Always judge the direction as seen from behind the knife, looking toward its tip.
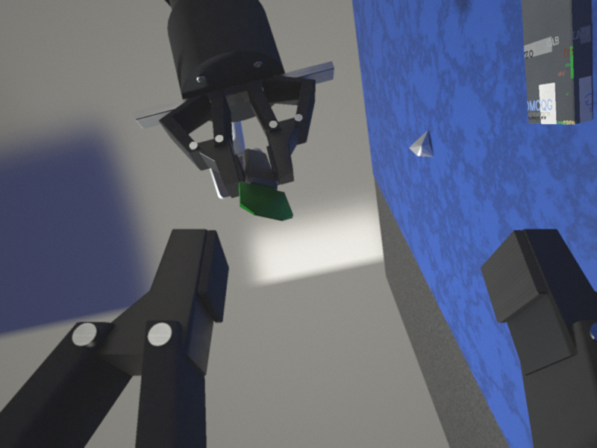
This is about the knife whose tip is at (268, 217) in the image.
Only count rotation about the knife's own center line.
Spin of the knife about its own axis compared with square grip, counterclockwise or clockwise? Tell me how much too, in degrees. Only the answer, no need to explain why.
counterclockwise, 30°
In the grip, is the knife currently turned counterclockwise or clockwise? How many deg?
counterclockwise, 30°
